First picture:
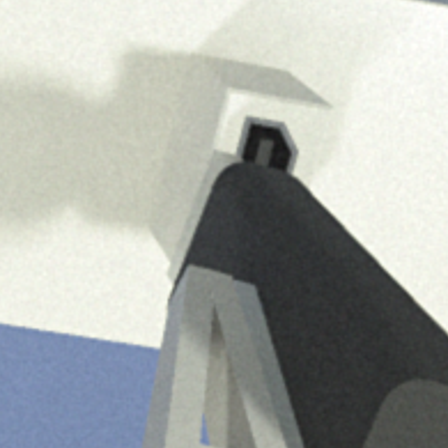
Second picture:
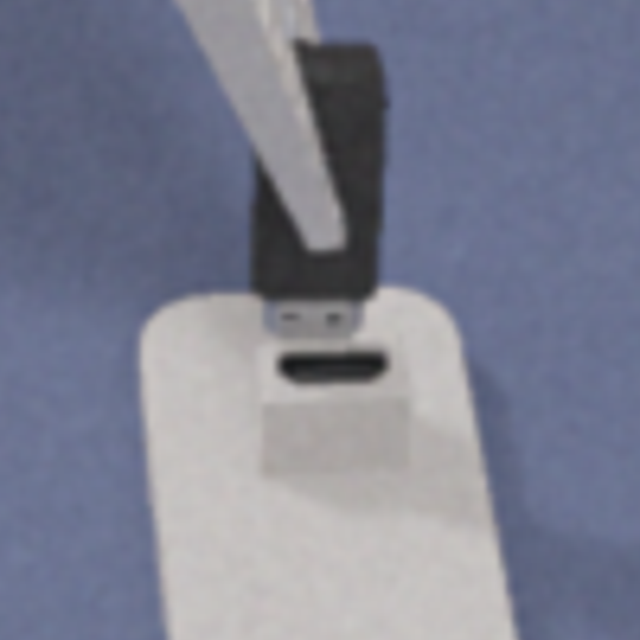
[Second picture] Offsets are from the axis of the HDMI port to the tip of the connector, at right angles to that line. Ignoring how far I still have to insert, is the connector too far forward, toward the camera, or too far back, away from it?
It's too far back.
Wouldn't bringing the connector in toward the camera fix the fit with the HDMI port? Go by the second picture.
Yes
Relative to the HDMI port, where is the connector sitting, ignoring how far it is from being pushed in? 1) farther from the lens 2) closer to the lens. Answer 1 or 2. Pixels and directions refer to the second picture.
1
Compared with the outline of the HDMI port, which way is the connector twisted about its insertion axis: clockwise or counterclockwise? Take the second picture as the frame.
It's twisted clockwise.
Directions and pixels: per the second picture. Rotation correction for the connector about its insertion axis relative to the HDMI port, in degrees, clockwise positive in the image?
-6.4
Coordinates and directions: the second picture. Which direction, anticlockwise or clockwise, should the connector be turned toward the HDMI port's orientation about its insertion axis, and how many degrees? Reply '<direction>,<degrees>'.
anticlockwise,6.4
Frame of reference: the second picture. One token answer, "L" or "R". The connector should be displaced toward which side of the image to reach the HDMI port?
R
